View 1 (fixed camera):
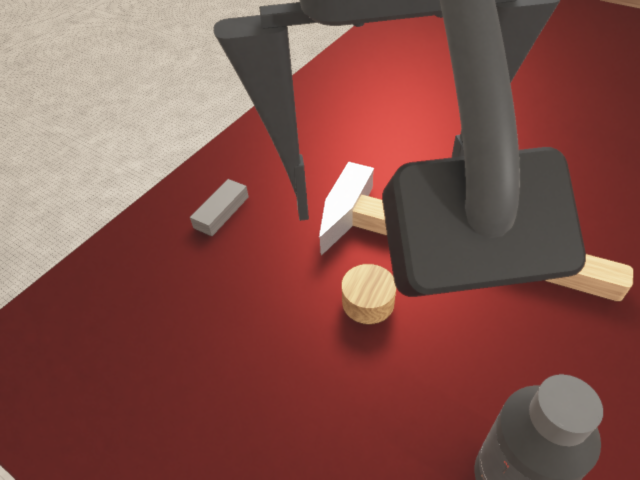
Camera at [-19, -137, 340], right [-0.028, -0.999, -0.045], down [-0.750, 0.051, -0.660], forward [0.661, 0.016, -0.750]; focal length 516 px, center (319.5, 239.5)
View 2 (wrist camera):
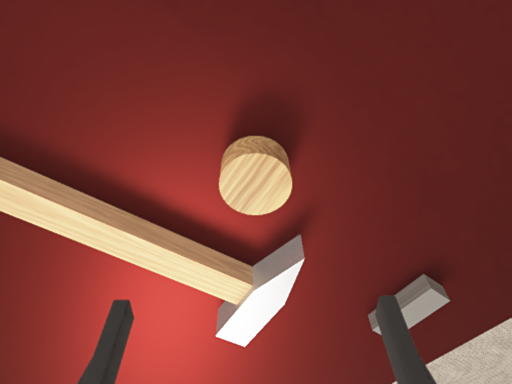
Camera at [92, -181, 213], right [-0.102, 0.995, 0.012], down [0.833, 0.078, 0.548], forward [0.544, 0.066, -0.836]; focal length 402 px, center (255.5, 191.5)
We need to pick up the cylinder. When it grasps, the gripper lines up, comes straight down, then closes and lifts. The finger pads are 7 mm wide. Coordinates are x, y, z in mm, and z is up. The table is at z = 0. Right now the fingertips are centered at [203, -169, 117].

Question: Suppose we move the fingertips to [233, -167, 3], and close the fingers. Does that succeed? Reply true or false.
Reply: false

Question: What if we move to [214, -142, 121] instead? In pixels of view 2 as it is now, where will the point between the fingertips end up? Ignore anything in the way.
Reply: [325, 342]

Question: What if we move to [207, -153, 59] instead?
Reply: [285, 219]
